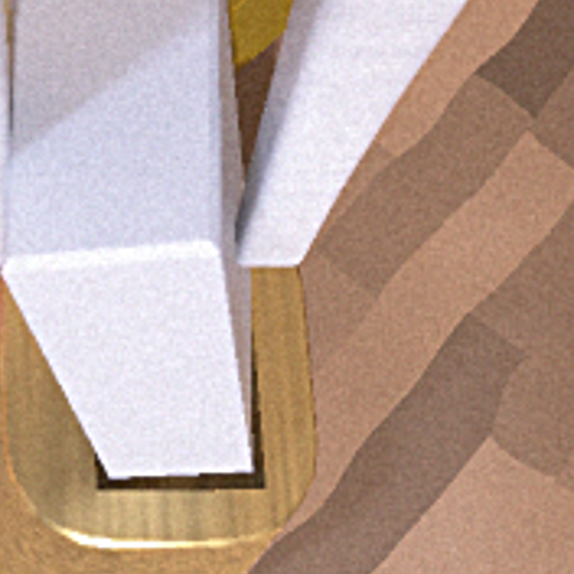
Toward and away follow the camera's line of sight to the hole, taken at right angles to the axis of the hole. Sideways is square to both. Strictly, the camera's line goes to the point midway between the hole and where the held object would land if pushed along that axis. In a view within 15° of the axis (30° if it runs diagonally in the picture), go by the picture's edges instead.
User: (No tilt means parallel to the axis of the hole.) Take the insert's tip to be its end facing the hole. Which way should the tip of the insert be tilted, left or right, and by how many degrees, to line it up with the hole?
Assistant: Left, 14 degrees

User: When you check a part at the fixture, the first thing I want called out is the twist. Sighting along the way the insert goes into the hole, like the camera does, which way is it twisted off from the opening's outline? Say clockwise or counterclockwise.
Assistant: clockwise

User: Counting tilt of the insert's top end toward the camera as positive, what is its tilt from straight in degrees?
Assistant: 9°

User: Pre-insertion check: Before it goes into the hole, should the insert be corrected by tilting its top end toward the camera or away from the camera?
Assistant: Its top end should be tilted 9° away from the camera.

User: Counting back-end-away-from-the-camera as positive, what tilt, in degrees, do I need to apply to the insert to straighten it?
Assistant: 9 degrees

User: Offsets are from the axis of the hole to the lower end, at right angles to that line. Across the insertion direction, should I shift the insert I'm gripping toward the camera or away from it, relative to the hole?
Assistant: I should shift it away from the camera.

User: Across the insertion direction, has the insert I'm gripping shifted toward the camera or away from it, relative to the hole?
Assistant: It has shifted toward the camera.

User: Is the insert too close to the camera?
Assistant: Yes.
